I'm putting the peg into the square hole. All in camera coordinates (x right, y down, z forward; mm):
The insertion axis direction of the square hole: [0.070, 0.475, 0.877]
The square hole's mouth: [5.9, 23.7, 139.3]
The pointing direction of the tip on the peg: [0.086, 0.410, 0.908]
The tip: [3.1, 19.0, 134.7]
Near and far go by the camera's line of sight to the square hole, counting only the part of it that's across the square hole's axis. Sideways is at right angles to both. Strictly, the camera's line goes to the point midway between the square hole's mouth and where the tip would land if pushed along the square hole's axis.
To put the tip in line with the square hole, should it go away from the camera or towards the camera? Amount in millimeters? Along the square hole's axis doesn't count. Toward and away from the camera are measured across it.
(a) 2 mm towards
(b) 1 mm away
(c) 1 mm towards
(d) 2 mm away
a
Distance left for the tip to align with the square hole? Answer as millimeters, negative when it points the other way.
-2
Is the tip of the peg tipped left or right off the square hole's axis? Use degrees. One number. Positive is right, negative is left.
+1
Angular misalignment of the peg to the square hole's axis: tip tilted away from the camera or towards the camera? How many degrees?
4 degrees away
